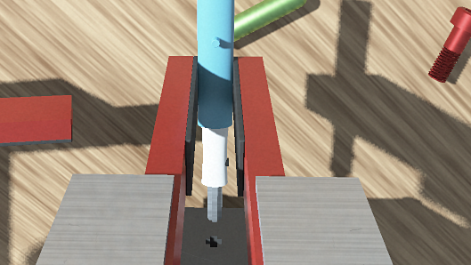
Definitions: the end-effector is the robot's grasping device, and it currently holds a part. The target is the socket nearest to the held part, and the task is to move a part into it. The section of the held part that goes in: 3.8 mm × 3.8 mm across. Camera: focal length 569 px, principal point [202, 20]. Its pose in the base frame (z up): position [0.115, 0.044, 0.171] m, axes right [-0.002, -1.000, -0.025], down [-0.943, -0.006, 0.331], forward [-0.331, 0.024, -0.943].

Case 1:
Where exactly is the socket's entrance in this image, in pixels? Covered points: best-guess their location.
[213, 241]

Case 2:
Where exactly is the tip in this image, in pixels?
[214, 218]

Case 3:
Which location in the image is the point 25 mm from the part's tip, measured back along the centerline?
[215, 136]

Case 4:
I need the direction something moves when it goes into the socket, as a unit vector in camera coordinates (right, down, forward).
[0.00, 0.94, 0.33]

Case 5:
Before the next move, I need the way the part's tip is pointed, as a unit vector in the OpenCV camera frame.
[0.00, 0.94, 0.33]

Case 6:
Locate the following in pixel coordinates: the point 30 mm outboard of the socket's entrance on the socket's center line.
[214, 145]

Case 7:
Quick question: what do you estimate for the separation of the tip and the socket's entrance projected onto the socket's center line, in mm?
8

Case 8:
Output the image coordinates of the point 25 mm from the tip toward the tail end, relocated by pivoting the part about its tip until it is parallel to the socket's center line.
[215, 136]

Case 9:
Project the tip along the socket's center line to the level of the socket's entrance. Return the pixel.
[214, 242]

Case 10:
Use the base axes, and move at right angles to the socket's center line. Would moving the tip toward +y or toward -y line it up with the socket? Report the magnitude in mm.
0 mm

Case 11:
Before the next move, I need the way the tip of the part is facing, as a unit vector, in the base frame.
[-1.00, 0.00, 0.00]

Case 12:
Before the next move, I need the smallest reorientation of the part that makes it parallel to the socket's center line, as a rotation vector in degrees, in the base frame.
[0, 0, 0]

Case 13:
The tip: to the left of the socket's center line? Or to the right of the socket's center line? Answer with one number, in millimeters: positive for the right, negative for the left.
0

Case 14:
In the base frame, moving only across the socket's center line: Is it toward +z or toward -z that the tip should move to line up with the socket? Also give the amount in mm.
0 mm

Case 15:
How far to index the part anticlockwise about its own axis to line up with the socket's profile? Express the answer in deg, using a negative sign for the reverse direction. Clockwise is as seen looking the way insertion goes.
0
